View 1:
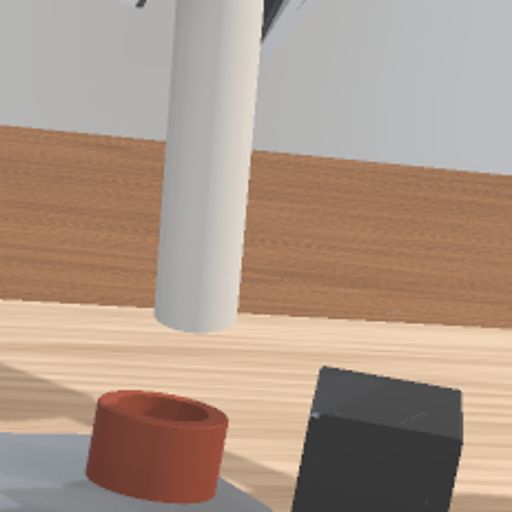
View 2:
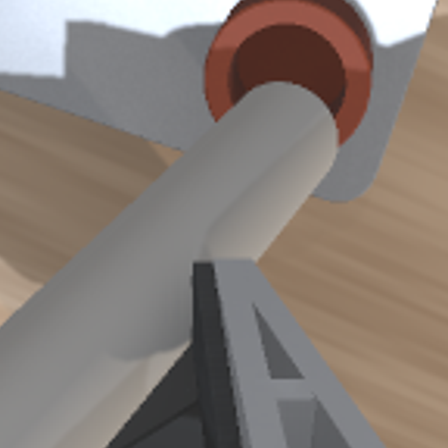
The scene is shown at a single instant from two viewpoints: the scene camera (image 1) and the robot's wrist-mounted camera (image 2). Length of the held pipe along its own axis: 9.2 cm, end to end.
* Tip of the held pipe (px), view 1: x=195, y=315
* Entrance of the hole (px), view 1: x=163, y=408
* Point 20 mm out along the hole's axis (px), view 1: x=181, y=304
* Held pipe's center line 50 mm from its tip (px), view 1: x=215, y=56
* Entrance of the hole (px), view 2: x=286, y=82
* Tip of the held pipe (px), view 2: x=284, y=136
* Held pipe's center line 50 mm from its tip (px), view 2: x=139, y=293
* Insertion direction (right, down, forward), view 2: [0.22, -0.27, 0.94]
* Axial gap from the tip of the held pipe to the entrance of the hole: 18.4 mm
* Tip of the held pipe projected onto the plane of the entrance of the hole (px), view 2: x=293, y=101
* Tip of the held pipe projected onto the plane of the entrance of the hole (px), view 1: x=178, y=411

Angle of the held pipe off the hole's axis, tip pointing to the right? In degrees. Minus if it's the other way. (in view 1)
+5

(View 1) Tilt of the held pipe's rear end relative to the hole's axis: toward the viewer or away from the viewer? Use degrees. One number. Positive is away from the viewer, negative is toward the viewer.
-13

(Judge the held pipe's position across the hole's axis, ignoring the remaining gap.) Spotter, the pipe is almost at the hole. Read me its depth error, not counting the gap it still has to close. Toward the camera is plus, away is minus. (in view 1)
+1.0 mm

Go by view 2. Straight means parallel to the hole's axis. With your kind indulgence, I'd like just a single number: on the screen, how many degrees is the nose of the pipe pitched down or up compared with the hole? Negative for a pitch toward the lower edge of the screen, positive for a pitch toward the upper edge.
+5°

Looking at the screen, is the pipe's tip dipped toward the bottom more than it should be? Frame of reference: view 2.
No
